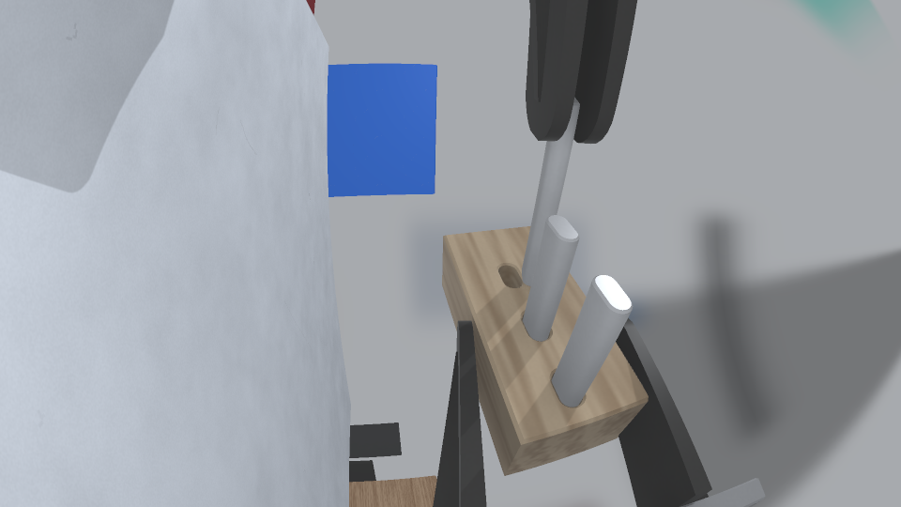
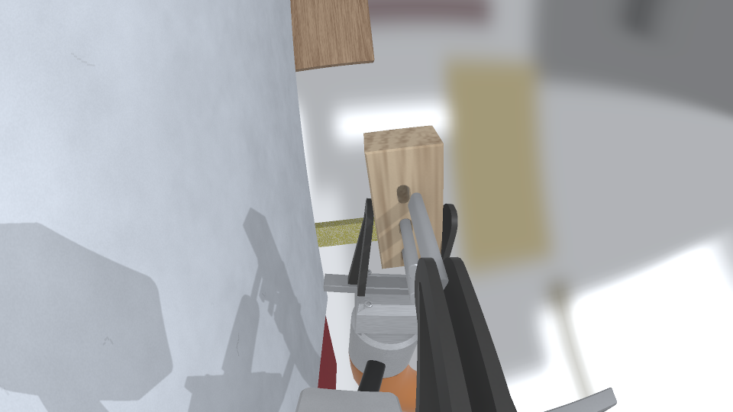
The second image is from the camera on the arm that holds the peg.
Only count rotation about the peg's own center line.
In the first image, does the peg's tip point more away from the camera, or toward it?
Away

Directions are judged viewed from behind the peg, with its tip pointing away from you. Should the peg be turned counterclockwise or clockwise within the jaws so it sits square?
Counterclockwise
